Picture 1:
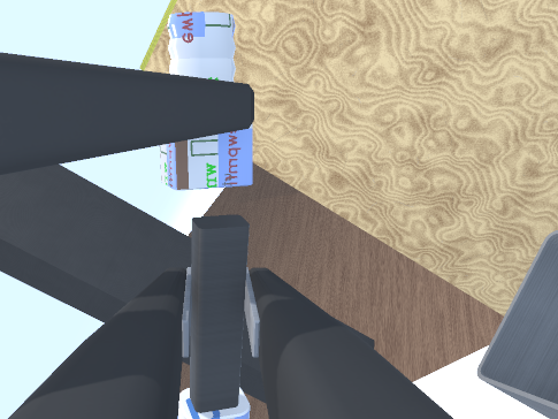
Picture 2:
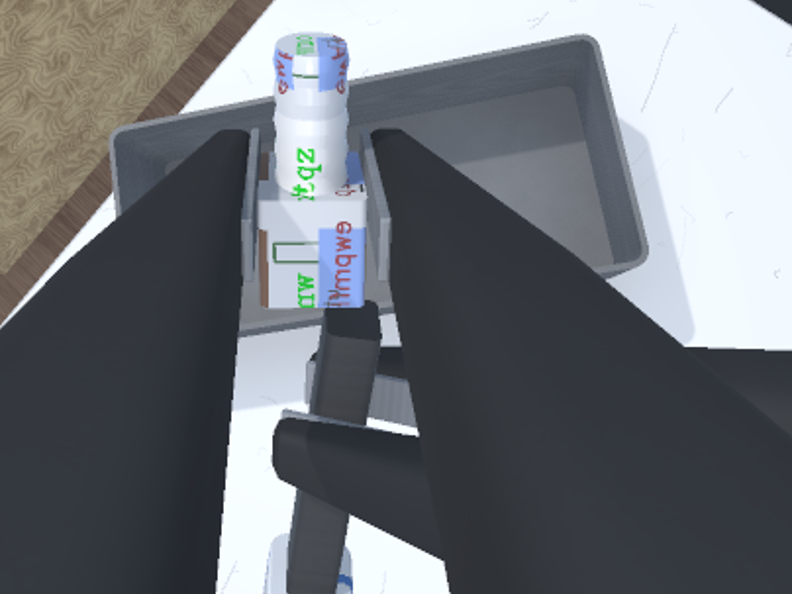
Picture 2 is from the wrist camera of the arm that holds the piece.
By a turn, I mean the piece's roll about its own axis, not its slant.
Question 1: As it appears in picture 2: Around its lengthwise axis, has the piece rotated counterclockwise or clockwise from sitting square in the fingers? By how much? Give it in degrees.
0°
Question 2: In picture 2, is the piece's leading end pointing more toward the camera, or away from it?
Away
